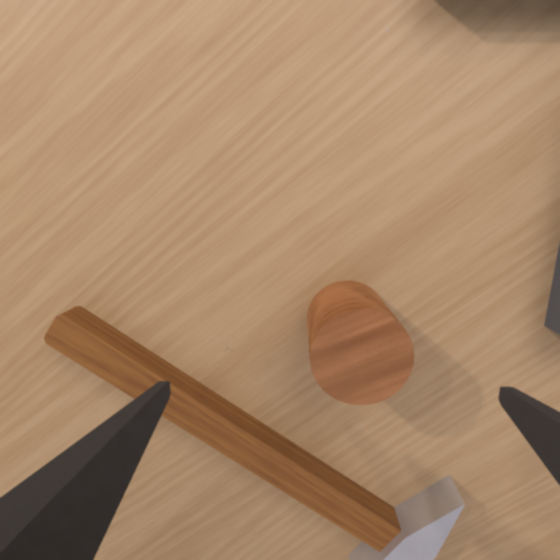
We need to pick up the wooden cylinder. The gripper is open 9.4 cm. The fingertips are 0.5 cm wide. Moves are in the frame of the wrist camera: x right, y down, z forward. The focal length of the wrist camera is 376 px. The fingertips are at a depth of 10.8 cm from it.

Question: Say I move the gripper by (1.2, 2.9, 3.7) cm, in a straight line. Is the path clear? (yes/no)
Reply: yes

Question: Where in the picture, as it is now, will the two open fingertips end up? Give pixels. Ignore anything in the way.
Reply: (227, 434) and (473, 440)

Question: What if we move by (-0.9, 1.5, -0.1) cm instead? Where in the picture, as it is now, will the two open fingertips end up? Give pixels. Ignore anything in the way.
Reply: (138, 441) and (468, 449)

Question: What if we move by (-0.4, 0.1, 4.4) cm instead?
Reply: (192, 359) and (425, 362)
